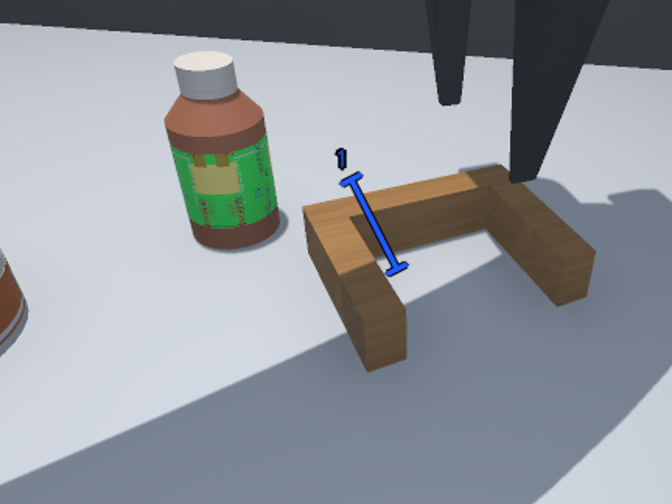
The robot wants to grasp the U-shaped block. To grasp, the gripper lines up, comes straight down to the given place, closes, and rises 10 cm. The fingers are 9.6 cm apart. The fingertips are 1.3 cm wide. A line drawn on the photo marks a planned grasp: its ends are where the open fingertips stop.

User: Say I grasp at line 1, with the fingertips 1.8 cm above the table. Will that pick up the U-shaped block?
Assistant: Yes.
